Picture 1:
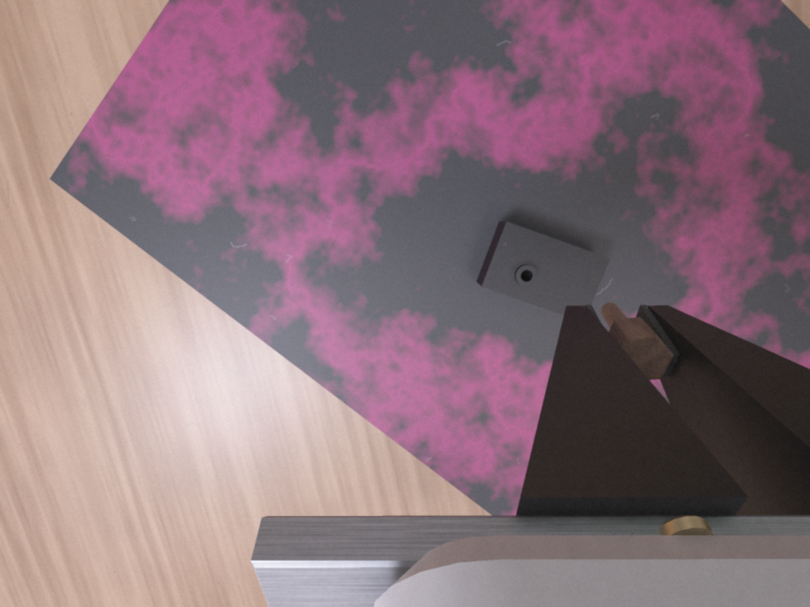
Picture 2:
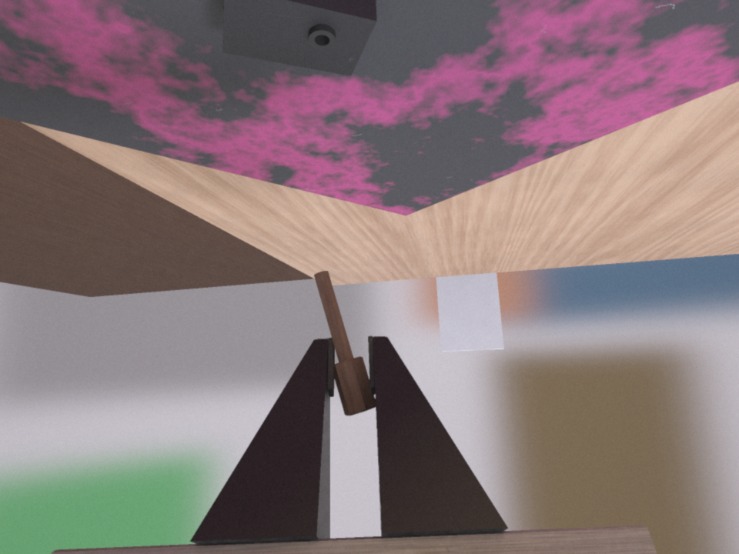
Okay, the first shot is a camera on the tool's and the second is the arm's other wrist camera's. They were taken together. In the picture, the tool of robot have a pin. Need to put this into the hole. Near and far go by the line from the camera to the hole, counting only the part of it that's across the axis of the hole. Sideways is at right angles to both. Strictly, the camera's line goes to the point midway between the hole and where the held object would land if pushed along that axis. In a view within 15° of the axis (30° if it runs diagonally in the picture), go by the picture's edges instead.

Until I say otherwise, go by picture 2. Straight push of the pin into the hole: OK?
Not yet. Swing the pin's rear end 15 degrees left and 3 degrees away from the camera, pivoting on its leading end. Shift the pin 1.9 mm right. Then push it straight in.

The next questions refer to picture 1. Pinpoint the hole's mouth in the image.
[526, 275]

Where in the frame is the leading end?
[609, 310]

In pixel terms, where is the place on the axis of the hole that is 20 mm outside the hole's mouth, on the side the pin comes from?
[539, 281]

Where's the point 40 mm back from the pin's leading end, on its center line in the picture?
[640, 354]

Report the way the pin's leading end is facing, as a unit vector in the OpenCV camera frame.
[0.26, -0.19, 0.95]

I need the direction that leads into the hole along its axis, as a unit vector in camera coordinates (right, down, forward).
[0.00, -0.17, 0.99]

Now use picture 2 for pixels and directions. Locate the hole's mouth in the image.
[322, 40]

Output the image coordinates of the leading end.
[321, 273]

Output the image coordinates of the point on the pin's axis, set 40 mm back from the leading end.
[358, 401]

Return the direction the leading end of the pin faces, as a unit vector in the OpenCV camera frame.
[-0.29, -0.93, 0.21]

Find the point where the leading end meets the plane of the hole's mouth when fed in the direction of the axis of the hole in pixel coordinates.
[316, 40]

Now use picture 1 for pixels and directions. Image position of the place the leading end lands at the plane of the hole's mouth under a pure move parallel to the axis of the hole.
[531, 276]
